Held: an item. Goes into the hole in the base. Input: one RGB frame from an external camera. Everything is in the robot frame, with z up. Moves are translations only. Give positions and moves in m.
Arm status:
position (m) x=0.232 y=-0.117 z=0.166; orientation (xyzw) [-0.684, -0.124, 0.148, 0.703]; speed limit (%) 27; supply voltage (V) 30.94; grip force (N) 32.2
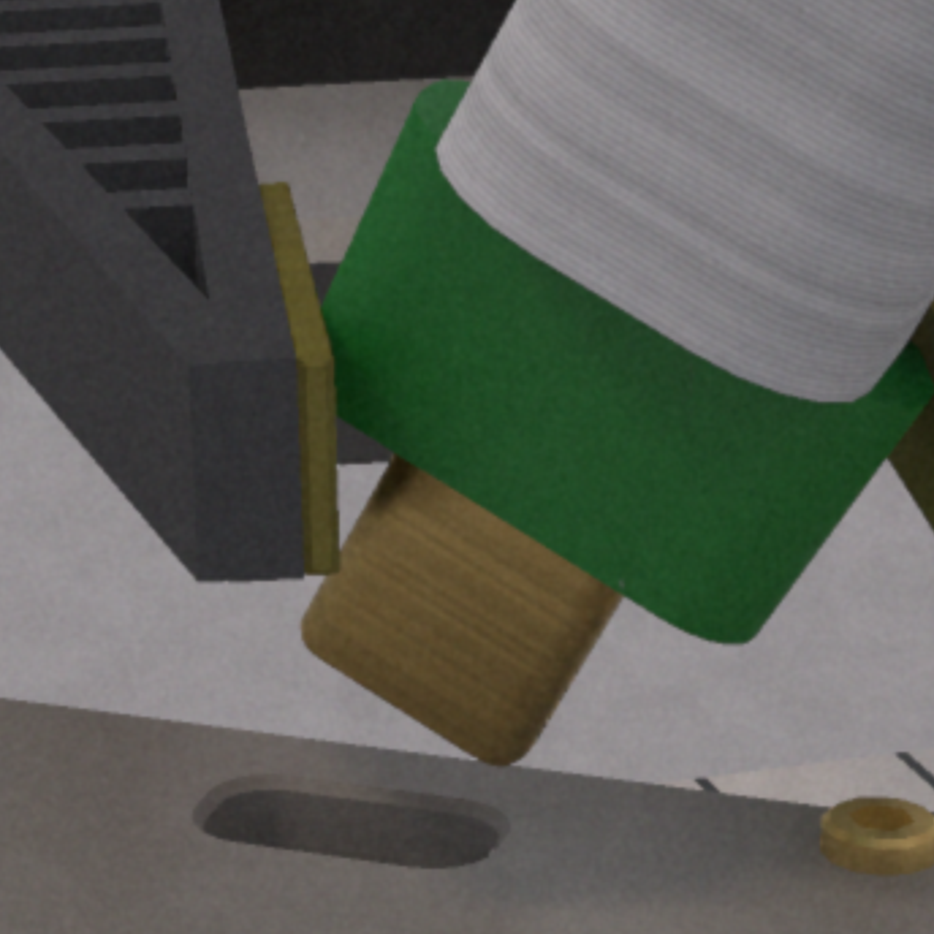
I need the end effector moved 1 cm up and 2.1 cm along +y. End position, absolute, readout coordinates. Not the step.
x=0.232 y=-0.096 z=0.176
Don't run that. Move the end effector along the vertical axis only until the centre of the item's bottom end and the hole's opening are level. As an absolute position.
x=0.232 y=-0.117 z=0.159
